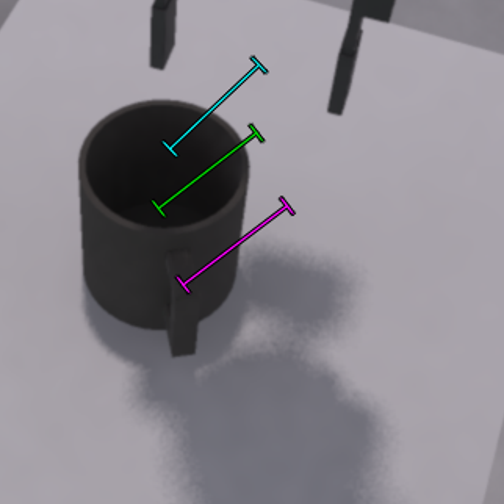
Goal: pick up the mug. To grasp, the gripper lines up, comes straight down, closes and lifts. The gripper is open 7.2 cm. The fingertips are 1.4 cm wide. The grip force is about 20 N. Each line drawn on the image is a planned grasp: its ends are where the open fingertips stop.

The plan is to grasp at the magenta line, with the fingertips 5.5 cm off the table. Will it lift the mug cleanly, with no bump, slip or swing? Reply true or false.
false
